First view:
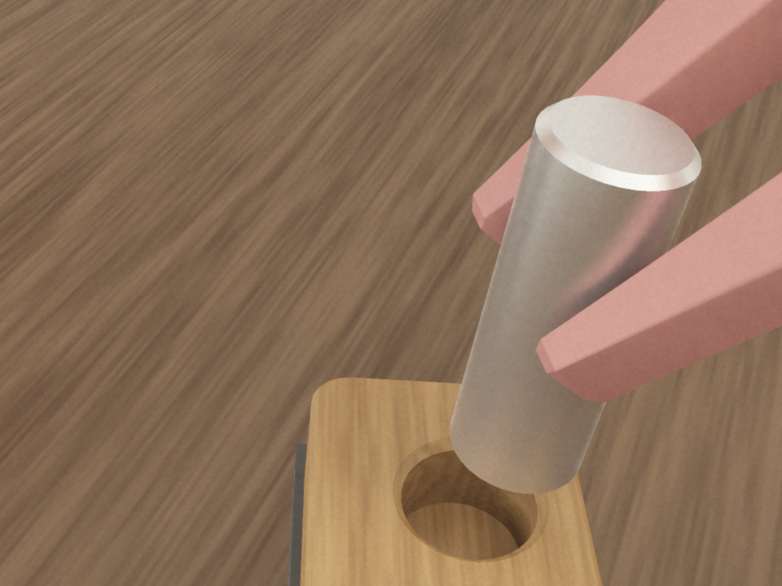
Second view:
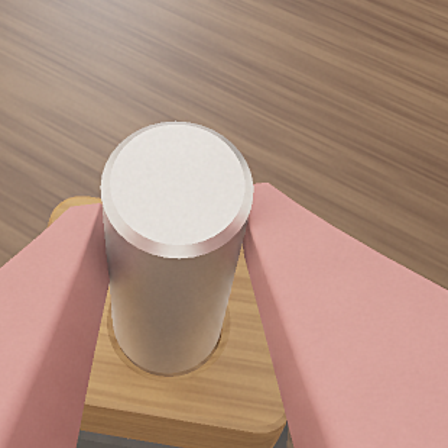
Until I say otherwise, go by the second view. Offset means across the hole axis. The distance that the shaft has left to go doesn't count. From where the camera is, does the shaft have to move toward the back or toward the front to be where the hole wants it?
back

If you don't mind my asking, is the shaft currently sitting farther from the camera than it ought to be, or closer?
closer

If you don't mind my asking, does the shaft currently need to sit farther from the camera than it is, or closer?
farther

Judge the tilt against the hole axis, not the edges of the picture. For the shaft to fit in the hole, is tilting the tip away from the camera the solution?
No

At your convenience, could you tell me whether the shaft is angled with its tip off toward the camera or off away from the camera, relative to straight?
Away
